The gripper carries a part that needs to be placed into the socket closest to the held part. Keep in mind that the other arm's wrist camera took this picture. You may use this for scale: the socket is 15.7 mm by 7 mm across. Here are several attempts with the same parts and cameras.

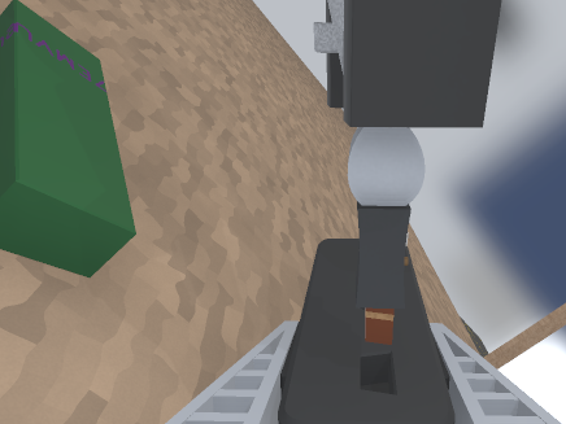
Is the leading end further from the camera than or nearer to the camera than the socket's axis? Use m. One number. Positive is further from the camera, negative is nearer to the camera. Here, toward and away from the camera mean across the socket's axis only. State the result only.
+0.0003
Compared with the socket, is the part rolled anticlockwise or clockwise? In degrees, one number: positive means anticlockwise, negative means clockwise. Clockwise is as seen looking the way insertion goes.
0
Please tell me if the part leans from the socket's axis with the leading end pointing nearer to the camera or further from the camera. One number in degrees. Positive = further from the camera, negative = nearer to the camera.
0
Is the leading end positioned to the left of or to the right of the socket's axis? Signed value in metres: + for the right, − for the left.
-0.0001
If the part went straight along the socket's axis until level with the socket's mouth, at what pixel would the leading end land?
(375,369)

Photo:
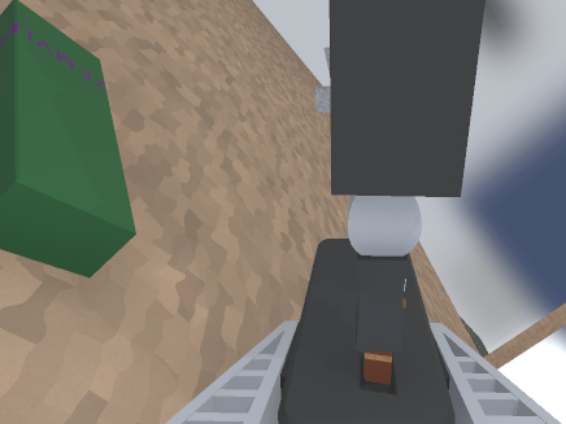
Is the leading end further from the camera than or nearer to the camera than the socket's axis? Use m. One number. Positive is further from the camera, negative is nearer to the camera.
0.0000
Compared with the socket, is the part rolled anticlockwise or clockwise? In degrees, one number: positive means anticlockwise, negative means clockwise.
0
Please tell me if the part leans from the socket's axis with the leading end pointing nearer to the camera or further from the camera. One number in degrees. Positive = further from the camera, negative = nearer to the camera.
0
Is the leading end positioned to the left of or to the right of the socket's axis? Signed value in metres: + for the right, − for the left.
0.0000
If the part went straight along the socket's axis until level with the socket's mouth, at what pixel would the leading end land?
(376,370)

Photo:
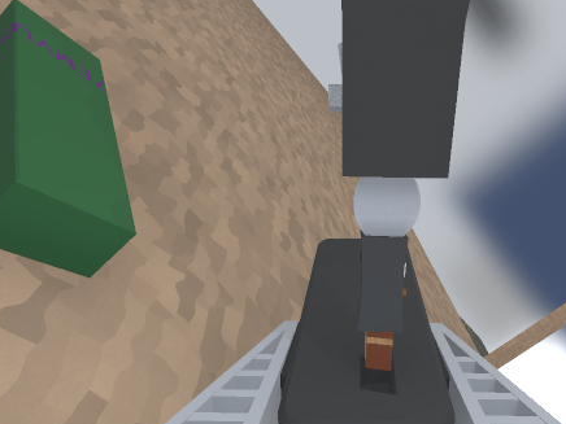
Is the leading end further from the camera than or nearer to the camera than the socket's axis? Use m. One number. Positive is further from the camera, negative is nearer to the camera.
+0.0019
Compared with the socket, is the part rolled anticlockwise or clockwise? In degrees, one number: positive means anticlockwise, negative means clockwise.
0
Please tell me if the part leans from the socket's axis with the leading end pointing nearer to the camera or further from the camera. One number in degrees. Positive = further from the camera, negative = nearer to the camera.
-13
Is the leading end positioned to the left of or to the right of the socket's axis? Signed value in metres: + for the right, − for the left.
+0.0001
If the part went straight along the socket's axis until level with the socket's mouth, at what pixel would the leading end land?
(376,365)
